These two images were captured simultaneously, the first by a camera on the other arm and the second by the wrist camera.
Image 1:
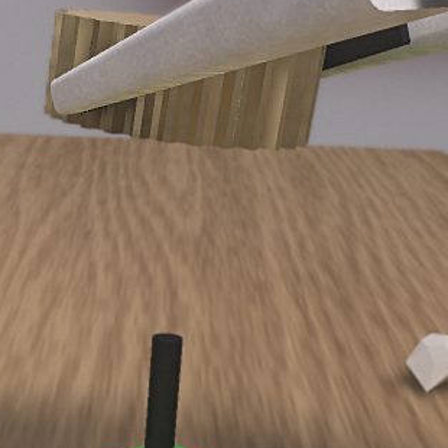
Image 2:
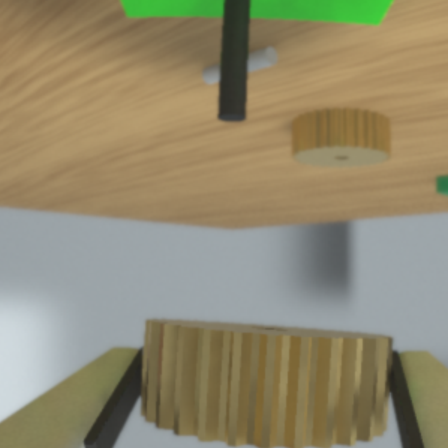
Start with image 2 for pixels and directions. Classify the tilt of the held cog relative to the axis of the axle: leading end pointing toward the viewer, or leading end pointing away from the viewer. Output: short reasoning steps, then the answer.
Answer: If it were straight, the held cog would be seen about 95° from end-on
It's seen about 92° from end-on
Its back end leans 95 - 92 = 3° toward the viewer, so its leading end points away from the viewer
Final answer: away
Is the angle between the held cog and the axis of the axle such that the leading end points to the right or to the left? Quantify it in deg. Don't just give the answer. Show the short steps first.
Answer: Leading end at [269, 328]
10 mm back along its center line: [266, 378]
If it were straight, that would be at [269, 378]
The difference has a component of 3.5 px to the left
At about 5.02 px/mm, that's 3.5 / 5.02 = 0.7 mm
Its back end leans asin(0.7 / 10) = 4° that way, so its leading end points to the right
Final answer: 4° right
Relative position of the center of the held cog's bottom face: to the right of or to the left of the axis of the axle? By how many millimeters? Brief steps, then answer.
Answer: Leading end at [269, 328], axle at [231, 118]
Gap along the axis ≈ 44.1 mm
Pushed straight on, it lands at [271, 111]
Its miss has a component of 39.0 px to the right
Scale that way ≈ 4.74 px/mm
Offset = 39.0 / 4.74 = 8.2 mm
Final answer: 8.2 mm right
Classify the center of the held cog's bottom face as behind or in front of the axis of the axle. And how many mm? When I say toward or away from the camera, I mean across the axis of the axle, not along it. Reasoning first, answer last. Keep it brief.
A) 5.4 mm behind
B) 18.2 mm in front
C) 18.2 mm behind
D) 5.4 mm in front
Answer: Image 2: leading end at [269, 328], axle at [231, 118]
Image 1: leading end at [174, 126], axle at [167, 337]
Let g be the gap along the axis, d the offset away from image 2's camera, and s the offset to the right in image 2
s ≈ 8.2 mm
In image 2 it looks 40.7 mm out along the axis: 0.96 g + 0.28 d - 0.01 s = 40.7
In image 1 it looks -1.8 mm across the axis (right is positive): -0.72 d - 0.69 s = -1.8
Solving: g = 44.0 mm, d = -5.4 mm
Final answer: D
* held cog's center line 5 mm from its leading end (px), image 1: [178, 99]
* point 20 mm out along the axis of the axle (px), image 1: [174, 241]
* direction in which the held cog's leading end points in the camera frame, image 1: [-0.10, 0.94, 0.32]
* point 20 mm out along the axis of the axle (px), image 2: [229, 210]
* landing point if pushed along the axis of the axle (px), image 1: [157, 351]
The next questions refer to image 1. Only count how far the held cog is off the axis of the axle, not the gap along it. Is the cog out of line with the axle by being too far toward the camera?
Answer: Yes
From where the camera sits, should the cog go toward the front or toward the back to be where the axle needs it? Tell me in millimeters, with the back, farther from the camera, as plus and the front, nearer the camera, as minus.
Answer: +9.7 mm
